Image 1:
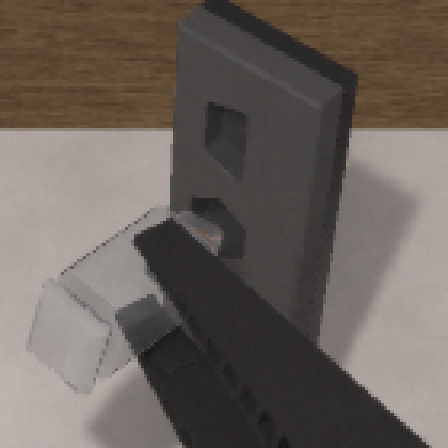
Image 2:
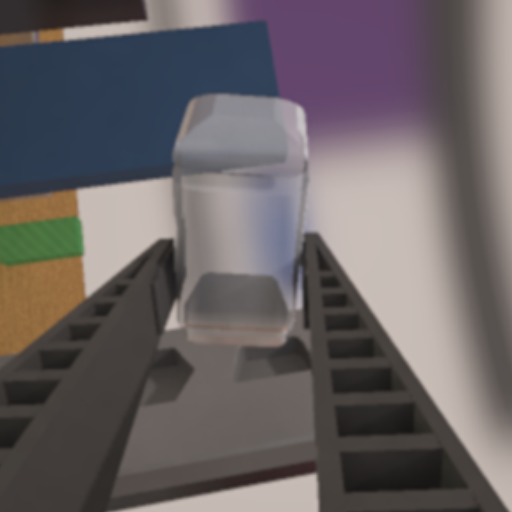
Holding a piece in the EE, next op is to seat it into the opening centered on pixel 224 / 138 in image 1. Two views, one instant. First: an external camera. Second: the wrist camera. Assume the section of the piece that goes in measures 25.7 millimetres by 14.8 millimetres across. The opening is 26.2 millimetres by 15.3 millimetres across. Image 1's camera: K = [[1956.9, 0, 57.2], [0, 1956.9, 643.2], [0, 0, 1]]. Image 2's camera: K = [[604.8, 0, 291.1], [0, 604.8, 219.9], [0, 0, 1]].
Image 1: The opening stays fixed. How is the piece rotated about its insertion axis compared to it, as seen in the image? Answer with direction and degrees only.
clockwise 9 degrees

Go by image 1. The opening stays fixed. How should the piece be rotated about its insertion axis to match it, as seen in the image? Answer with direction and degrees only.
counterclockwise 9 degrees

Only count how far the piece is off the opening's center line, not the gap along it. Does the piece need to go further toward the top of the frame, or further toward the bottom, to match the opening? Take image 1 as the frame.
Further toward the top

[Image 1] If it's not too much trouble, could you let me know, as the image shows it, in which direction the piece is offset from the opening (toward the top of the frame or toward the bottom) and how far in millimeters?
Toward the bottom of the frame, 18 mm

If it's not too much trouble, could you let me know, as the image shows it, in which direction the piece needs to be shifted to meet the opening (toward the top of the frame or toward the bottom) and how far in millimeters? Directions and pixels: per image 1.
Toward the top of the frame, 18 mm

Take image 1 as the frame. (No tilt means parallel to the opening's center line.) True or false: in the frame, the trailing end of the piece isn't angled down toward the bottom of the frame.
True

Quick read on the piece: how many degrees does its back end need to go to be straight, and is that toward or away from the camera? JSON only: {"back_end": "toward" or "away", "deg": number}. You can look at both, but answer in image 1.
{"back_end": "away", "deg": 6}

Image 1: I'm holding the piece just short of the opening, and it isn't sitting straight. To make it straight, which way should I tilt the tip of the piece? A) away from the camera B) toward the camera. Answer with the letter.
B

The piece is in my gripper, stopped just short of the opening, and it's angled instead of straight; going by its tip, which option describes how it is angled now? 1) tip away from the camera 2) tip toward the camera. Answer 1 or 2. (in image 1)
1
